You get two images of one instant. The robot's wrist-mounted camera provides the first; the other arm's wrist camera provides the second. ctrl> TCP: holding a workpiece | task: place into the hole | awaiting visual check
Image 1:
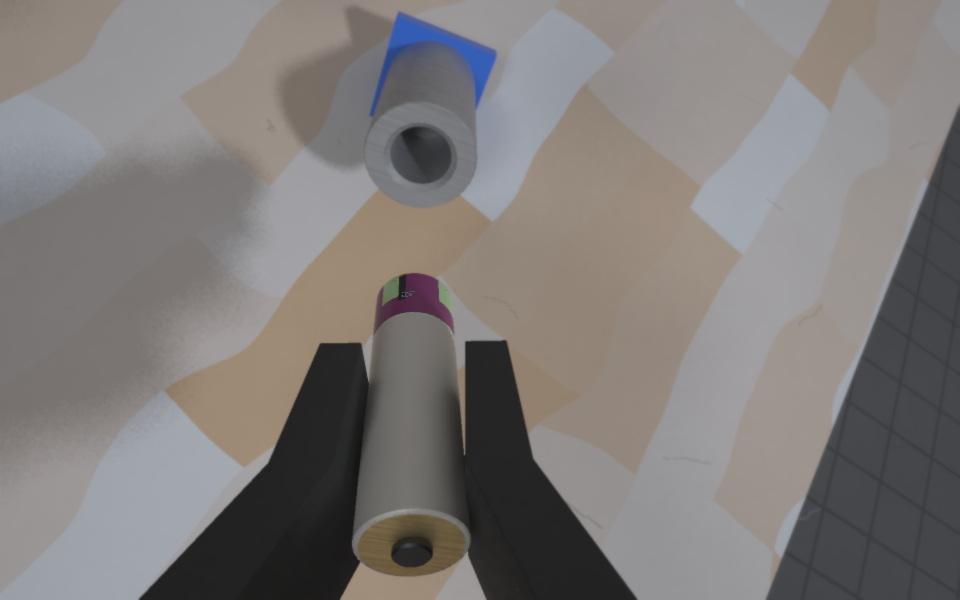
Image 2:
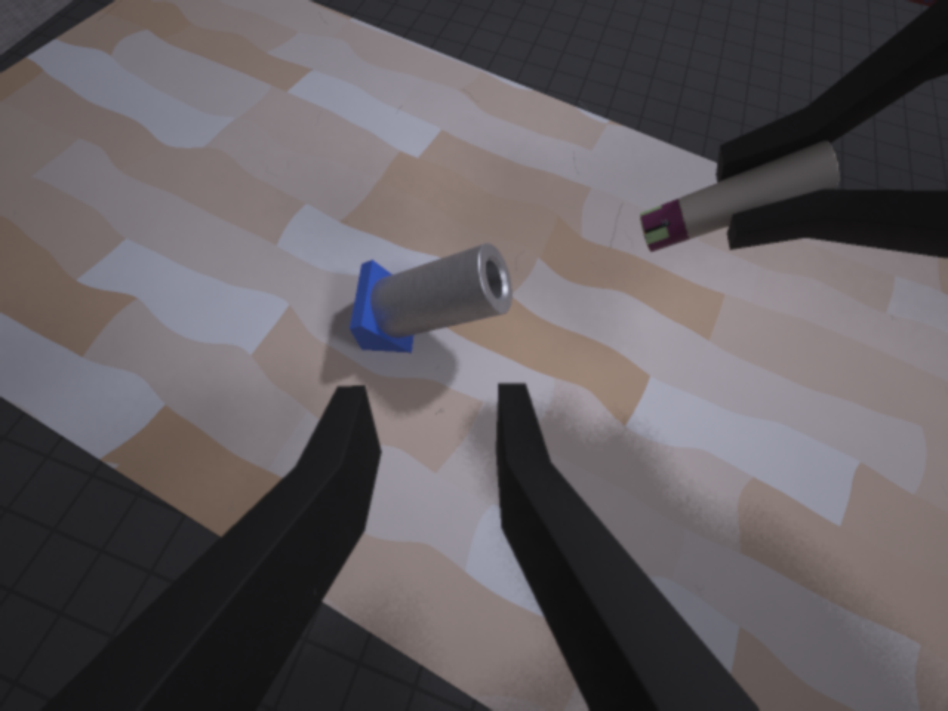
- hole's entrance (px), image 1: [420, 158]
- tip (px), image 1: [414, 303]
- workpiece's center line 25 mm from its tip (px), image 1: [413, 397]
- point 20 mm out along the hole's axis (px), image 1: [415, 194]
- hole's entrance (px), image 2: [497, 278]
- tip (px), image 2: [644, 233]
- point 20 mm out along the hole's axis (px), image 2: [542, 265]
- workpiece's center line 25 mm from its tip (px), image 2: [727, 203]
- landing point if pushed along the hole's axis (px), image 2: [499, 274]
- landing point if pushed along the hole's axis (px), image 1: [429, 169]
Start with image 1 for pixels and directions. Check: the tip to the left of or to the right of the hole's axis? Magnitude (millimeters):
2.8 mm right
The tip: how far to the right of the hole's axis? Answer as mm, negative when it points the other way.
2.8
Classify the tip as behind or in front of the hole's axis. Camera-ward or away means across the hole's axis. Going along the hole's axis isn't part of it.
behind
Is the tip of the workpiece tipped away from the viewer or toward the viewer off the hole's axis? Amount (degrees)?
3 deg away
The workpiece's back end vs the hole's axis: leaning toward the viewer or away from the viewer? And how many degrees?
3 deg toward
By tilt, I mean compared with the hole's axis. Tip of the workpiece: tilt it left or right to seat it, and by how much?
Right by 3°
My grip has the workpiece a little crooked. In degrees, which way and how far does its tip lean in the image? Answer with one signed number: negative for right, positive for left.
3°
